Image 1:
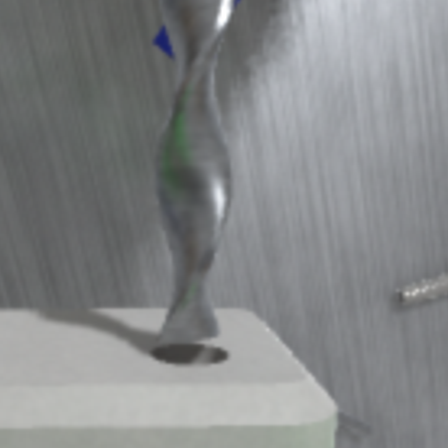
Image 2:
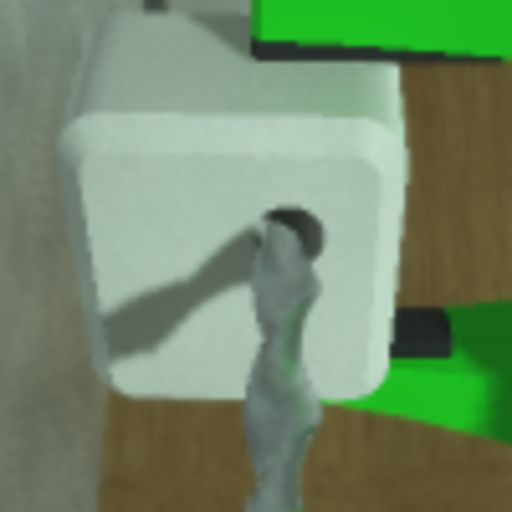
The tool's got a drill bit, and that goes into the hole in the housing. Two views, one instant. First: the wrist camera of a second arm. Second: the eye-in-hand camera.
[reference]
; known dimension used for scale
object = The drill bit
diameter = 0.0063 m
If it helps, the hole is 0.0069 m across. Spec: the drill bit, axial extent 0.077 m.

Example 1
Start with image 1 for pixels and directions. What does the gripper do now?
It's lined up and straight, so guide it straight in.
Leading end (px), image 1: (189, 337)
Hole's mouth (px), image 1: (189, 354)
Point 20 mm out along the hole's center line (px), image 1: (194, 108)
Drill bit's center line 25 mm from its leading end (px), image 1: (196, 17)
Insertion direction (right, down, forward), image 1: [0.00, 0.96, 0.27]
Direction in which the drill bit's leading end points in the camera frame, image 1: [0.00, 0.96, 0.27]
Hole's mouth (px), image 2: (288, 238)
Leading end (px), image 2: (288, 248)
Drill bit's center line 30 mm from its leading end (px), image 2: (280, 491)
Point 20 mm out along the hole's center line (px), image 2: (284, 385)
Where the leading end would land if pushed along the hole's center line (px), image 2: (288, 238)
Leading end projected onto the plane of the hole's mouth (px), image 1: (189, 354)
